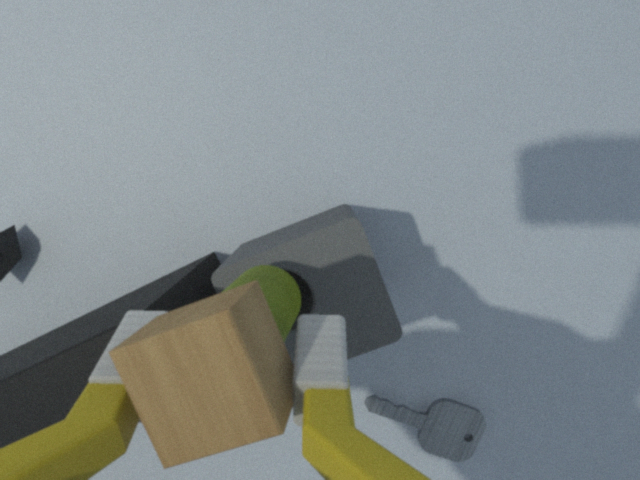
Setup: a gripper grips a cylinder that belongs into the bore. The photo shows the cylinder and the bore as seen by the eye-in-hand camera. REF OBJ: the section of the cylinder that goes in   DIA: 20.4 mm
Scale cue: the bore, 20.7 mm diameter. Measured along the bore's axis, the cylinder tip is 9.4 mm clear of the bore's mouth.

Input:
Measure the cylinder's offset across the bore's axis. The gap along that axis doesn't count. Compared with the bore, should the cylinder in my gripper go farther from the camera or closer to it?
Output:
It should go farther from the camera.
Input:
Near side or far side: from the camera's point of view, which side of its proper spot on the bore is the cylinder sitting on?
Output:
Near side
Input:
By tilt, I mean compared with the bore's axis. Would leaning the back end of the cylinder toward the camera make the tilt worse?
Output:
No
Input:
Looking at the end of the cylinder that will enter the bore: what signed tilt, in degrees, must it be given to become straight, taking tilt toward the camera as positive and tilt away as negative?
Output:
-3°
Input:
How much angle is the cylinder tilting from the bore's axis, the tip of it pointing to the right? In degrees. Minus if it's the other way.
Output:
6
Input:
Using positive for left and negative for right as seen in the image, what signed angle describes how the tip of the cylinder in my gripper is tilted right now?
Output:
-6°
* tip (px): (266, 298)
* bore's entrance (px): (280, 301)
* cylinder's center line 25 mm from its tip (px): (242, 330)
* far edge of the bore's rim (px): (269, 331)
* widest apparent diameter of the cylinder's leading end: 70 px
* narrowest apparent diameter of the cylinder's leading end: 65 px
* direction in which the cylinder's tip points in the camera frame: [0.12, -0.18, 0.98]
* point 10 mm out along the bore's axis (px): (277, 312)
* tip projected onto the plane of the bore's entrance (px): (270, 289)
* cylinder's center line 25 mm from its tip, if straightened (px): (254, 330)
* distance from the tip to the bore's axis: 5.0 mm
